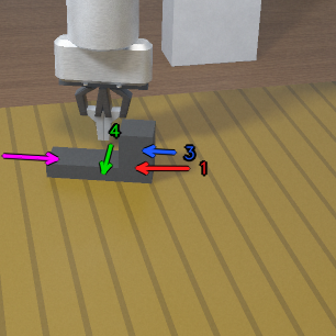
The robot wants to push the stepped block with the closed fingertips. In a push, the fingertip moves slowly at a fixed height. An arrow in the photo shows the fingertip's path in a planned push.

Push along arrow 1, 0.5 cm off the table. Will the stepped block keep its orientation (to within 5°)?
Yes.
